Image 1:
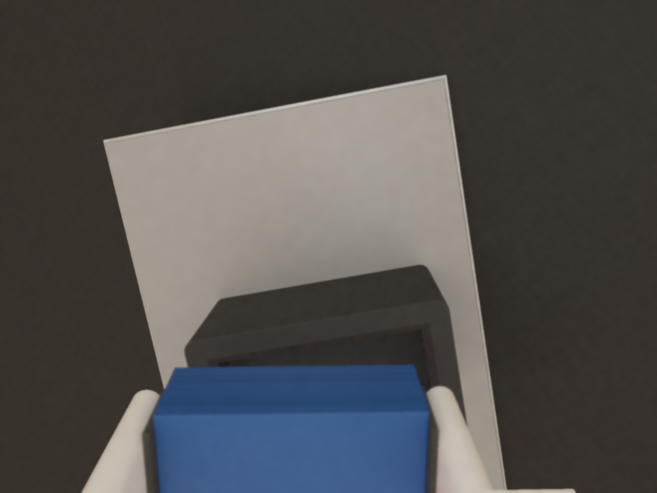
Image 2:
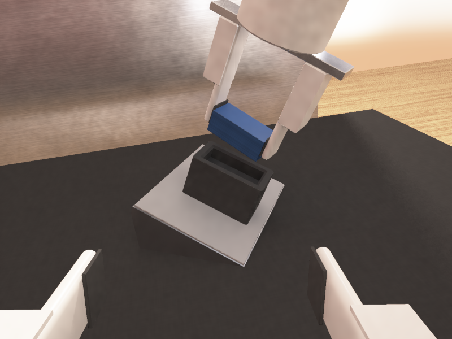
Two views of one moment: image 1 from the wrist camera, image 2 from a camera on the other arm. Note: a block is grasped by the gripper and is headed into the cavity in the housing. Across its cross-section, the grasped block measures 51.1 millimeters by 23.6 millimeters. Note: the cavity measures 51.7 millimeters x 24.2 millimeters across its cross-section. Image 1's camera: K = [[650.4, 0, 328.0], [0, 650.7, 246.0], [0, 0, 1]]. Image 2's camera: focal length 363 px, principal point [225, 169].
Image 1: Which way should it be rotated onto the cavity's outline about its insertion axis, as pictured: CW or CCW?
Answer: CCW
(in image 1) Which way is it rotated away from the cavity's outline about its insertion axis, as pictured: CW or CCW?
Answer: CW
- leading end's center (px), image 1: [295, 414]
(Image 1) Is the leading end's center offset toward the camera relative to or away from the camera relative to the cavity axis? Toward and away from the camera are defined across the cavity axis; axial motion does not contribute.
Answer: toward
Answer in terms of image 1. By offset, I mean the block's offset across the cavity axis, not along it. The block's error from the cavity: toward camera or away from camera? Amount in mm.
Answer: Toward camera, 3 mm.
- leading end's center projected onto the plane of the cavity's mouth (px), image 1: [301, 379]
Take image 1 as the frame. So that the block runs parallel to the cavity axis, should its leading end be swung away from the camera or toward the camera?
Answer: away
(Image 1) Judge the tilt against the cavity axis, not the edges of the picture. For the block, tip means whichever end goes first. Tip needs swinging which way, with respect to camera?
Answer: Away from the camera.
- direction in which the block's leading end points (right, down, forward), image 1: [-0.02, -0.27, 0.96]
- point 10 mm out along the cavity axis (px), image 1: [325, 412]
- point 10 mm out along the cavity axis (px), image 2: [238, 154]
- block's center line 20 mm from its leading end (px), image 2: [245, 121]
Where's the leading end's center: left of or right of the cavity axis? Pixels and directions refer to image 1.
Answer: left
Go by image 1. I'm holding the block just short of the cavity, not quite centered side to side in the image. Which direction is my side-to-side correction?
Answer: Rightward.
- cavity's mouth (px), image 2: [234, 164]
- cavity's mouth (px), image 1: [327, 394]
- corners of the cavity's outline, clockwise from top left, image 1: [216, 365], [422, 331], [437, 423], [236, 454]
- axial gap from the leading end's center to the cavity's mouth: 20 mm
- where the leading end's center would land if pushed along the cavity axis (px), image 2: [231, 159]
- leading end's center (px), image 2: [237, 140]
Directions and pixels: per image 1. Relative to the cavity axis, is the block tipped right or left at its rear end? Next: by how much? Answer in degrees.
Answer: right, 3 degrees
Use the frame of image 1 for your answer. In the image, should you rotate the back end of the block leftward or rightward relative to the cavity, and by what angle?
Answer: Leftward, 3°
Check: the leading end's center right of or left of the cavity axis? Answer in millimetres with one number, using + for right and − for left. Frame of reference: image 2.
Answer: -5
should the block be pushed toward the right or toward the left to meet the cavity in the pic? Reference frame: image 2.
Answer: toward the right
